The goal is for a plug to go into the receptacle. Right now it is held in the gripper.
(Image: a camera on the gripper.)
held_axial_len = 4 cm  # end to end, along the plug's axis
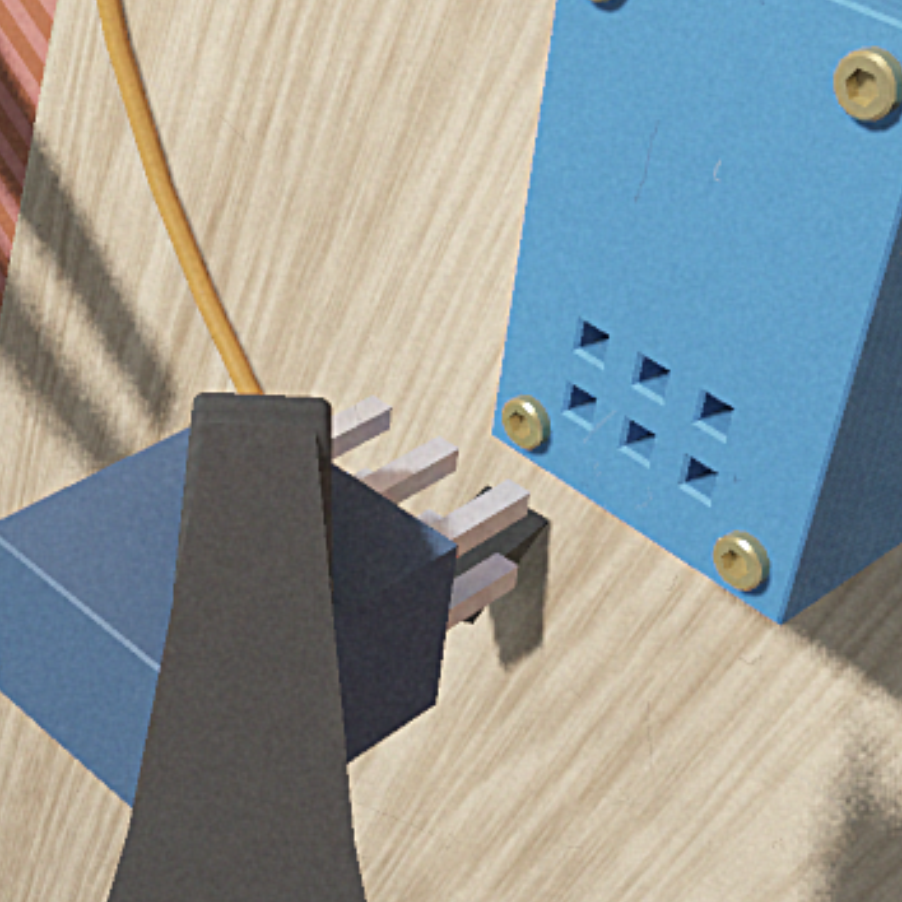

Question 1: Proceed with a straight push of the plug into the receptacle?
Not yet. Move the plug 2 mm toward the bottom of the picture and 9 mm to the far side. Then slide it straight in.
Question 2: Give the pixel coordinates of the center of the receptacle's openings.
(643, 410)
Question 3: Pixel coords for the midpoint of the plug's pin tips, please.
(442, 490)
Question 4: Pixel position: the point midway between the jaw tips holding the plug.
(255, 551)
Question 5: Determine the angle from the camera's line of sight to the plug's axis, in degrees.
51
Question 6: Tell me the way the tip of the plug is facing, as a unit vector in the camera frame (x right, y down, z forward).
[0.73, -0.38, 0.57]
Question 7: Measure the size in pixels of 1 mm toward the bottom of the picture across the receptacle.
9.8
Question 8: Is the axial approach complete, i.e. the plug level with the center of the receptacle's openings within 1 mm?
No
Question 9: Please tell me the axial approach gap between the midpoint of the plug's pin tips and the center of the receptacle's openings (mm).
34
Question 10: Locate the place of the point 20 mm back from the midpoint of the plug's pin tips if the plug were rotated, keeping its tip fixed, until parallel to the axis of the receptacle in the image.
(270, 581)
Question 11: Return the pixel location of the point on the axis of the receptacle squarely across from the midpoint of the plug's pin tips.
(401, 542)
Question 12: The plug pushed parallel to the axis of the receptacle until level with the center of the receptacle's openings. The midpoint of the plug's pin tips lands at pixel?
(691, 358)
